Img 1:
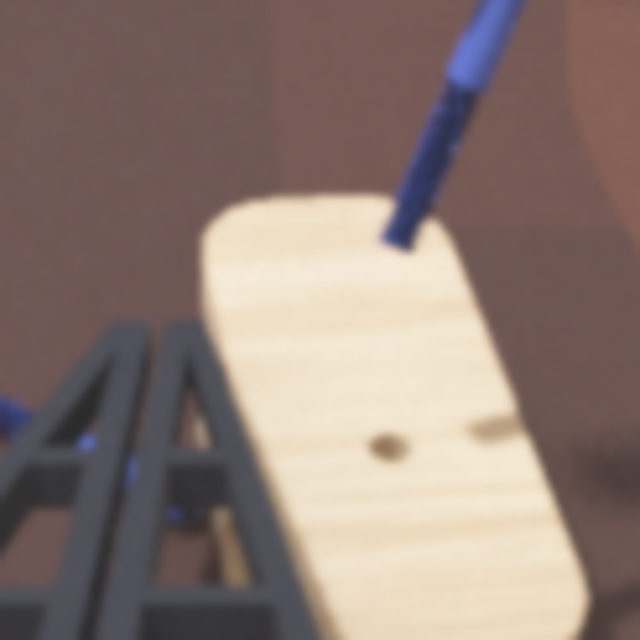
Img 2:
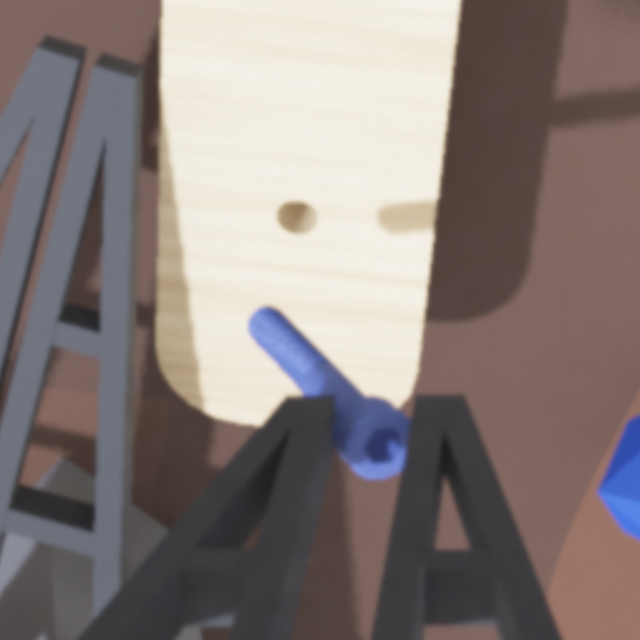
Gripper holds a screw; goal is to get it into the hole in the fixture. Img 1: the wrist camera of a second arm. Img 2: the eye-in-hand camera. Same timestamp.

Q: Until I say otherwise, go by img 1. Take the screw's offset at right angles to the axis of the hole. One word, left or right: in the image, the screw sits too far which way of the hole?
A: left

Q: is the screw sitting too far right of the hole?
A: no

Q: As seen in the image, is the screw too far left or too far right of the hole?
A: Too far left

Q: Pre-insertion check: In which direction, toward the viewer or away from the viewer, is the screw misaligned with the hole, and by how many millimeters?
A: Away from the viewer, 2.8 mm

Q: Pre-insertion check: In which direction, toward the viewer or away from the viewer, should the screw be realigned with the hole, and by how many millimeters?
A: Toward the viewer, 2.8 mm

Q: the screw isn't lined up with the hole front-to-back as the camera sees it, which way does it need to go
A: forward, toward the camera

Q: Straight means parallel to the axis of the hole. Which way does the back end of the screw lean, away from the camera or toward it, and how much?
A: Away from the camera, 26 degrees.

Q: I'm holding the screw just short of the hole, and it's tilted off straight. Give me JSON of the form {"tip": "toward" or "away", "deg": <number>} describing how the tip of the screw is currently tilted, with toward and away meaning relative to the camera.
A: {"tip": "toward", "deg": 26}

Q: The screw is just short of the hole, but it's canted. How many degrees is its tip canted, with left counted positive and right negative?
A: +17°

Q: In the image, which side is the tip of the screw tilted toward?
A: Left

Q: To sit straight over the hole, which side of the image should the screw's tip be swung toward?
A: Right
